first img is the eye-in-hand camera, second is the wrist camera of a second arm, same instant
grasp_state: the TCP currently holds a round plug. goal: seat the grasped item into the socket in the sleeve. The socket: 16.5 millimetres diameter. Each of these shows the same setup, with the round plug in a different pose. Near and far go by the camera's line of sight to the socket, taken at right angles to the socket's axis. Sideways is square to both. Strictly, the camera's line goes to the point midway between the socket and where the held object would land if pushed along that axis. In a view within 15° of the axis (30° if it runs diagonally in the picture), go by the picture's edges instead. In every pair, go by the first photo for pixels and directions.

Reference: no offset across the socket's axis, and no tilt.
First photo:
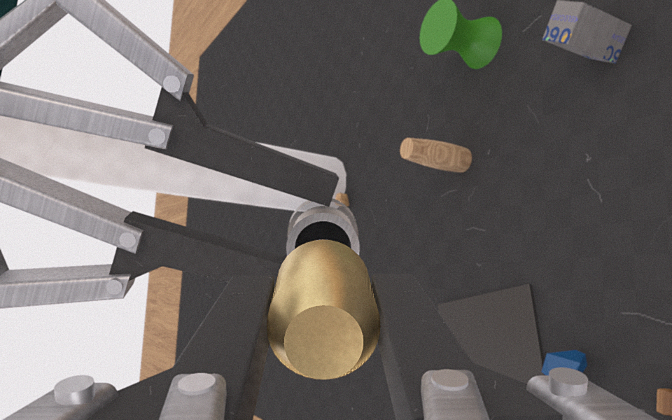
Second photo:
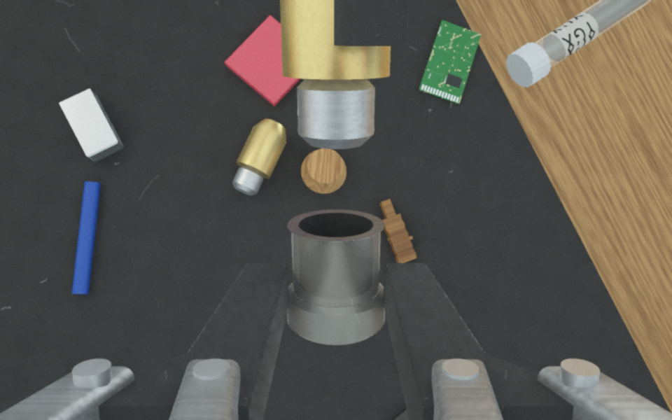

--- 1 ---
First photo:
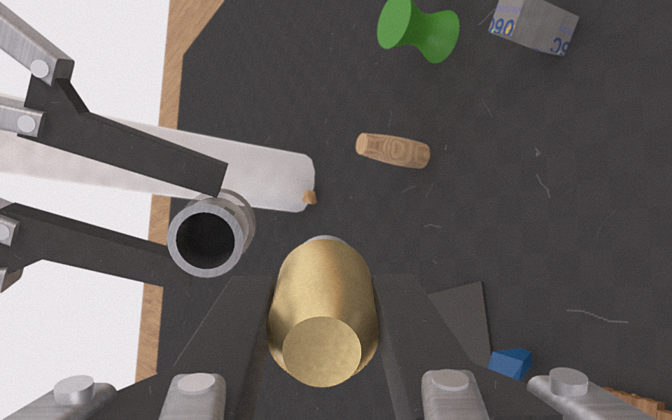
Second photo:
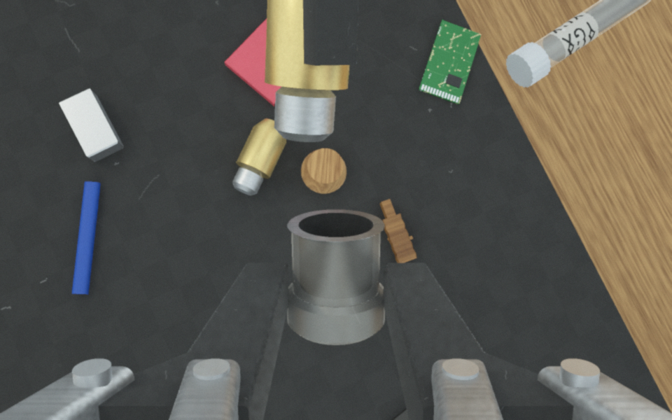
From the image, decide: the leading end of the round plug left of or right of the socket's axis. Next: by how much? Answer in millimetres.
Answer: 32 mm right
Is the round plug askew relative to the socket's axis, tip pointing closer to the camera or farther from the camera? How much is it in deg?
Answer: 4 degrees closer
